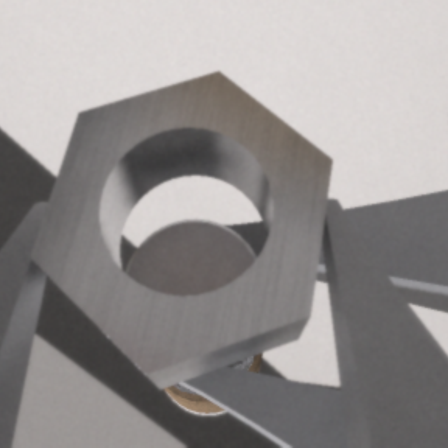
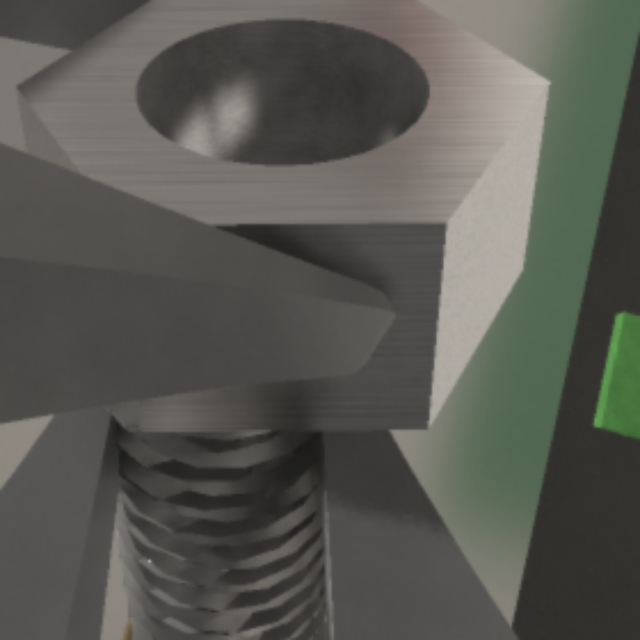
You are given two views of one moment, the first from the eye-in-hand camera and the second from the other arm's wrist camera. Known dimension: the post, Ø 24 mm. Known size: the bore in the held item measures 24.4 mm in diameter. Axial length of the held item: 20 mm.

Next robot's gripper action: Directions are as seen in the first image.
Move the held item 7 mm down in the image. Then push it straight on.

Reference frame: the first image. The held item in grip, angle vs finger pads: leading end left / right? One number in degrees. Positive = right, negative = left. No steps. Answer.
0.0

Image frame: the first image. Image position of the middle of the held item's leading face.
[193, 245]

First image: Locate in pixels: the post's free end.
[193, 287]

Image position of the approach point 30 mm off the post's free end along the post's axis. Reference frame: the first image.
[181, 235]

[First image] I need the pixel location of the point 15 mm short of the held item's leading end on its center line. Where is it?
[188, 218]

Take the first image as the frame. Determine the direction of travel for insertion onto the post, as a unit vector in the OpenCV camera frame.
[0.00, 0.48, 0.88]

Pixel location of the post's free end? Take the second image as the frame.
[213, 285]

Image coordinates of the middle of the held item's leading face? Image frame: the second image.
[284, 274]

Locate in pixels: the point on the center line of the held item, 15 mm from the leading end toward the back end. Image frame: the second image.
[283, 138]

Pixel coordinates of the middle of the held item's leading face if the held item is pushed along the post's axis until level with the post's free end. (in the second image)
[284, 275]

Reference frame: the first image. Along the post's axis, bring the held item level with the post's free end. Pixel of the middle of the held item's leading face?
[193, 245]

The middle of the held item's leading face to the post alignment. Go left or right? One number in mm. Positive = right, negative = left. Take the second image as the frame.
-7
